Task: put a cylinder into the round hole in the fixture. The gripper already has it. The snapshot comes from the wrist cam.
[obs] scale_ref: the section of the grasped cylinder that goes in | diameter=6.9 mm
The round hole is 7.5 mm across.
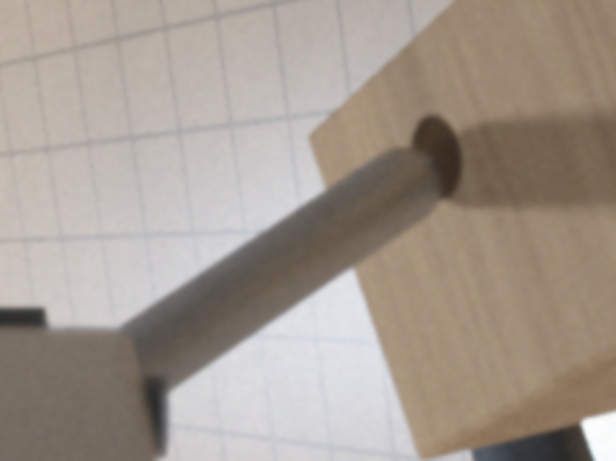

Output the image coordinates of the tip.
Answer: (429, 168)
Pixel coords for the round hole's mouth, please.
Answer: (436, 157)
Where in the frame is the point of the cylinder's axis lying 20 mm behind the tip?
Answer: (260, 281)
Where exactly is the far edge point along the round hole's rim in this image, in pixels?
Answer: (411, 162)
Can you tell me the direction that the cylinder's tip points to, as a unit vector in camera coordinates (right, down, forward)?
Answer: [0.79, -0.53, 0.30]
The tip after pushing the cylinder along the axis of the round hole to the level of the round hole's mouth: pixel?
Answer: (433, 167)
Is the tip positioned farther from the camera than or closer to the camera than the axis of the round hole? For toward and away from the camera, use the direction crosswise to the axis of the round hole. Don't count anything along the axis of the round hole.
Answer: Farther
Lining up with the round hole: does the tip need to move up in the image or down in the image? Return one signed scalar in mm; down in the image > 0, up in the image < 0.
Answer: -0.8
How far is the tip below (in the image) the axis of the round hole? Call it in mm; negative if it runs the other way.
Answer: 0.8
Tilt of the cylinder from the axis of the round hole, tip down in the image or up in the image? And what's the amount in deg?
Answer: 19° up
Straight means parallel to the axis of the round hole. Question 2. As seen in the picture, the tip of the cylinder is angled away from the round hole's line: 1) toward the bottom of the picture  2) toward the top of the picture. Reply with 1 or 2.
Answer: 2
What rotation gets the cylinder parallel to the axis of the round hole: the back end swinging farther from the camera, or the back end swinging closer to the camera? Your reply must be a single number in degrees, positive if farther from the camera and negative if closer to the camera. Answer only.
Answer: 3
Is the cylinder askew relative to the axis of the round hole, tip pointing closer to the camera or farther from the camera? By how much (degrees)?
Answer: 3° farther
